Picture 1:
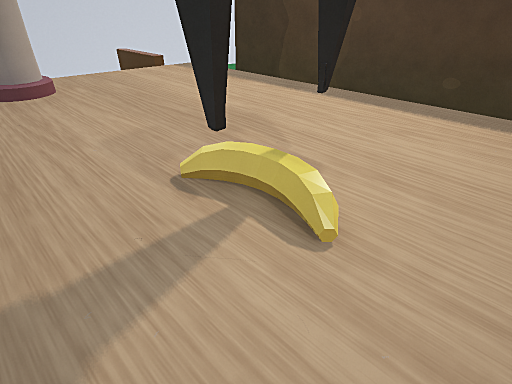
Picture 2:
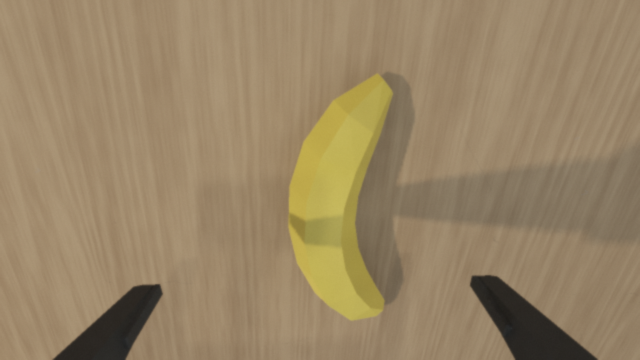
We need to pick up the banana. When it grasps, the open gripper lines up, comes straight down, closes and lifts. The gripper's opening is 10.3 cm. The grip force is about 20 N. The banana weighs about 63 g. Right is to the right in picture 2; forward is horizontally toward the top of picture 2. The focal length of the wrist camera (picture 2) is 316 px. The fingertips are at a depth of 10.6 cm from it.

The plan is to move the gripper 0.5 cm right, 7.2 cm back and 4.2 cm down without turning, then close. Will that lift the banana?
No.
